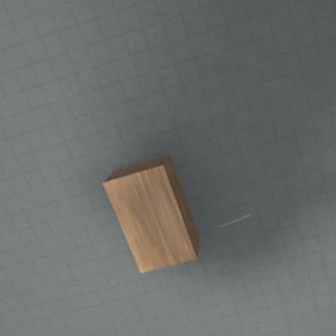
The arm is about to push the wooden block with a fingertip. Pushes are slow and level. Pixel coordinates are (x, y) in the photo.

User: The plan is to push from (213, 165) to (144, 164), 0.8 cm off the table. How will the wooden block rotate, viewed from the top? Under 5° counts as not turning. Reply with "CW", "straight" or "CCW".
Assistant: CCW
